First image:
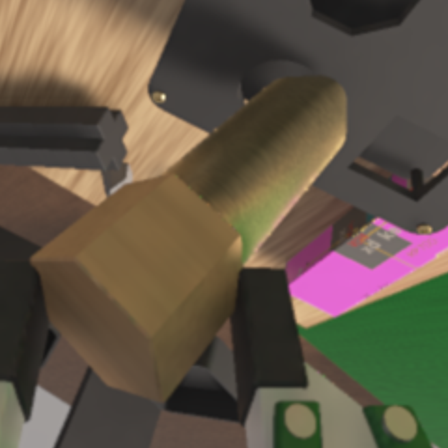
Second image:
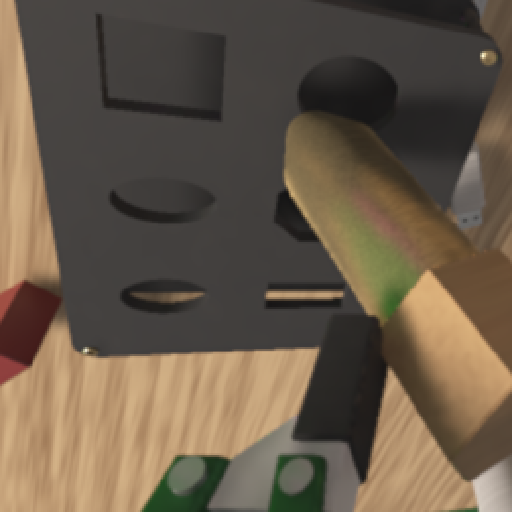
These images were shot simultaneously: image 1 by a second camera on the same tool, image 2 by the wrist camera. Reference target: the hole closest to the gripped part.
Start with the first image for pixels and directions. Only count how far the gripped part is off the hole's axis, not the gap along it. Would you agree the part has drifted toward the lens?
Yes
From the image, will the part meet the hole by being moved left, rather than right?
Yes
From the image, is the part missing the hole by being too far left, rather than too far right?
No
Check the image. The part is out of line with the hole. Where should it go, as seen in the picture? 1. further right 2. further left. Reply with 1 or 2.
2
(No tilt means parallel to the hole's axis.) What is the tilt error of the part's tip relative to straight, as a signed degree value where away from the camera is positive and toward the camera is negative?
+3.3°
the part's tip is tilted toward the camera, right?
no
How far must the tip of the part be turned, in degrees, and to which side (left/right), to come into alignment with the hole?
21.6 degrees, left
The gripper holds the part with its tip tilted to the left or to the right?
The tip is tilted to the right.
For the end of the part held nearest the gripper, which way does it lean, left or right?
left
